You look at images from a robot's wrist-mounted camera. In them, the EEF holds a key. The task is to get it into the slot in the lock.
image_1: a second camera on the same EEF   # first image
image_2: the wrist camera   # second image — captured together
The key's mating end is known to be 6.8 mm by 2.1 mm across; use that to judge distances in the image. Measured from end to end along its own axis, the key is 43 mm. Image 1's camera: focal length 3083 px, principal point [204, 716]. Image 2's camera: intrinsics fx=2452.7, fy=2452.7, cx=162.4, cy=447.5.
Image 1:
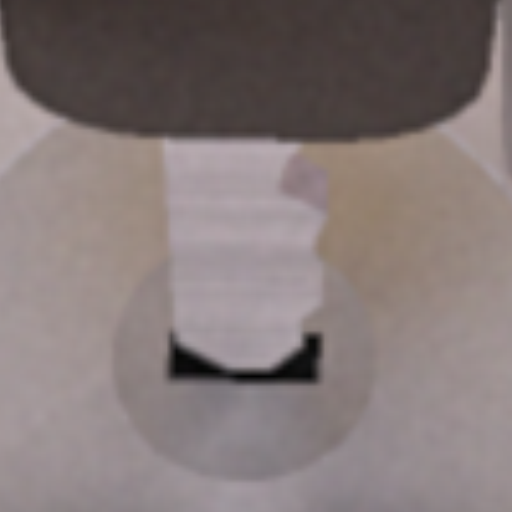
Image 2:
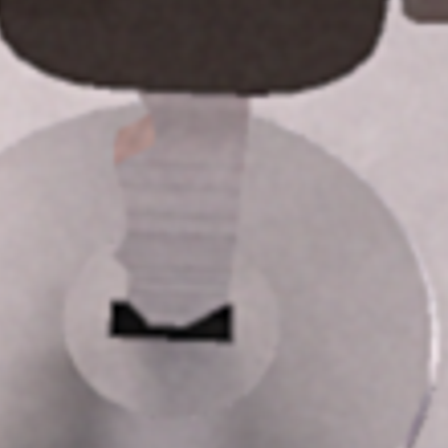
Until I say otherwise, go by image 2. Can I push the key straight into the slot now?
Yes. It's lined up and straight, so slide it straight in.
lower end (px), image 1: [249, 347]
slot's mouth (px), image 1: [244, 357]
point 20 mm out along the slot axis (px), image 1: [243, 169]
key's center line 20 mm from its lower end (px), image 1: [248, 156]
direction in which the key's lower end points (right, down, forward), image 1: [0.02, 0.28, 0.96]
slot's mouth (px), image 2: [171, 321]
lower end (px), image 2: [168, 308]
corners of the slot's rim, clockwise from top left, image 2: [109, 298], [234, 304], [233, 344], [108, 338]
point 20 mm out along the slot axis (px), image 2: [184, 133]
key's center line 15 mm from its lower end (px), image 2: [177, 170]
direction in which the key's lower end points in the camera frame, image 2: [-0.03, 0.44, 0.90]
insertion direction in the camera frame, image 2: [-0.03, 0.44, 0.90]
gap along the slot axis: 1.4 mm
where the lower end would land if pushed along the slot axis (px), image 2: [167, 320]
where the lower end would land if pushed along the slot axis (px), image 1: [249, 359]
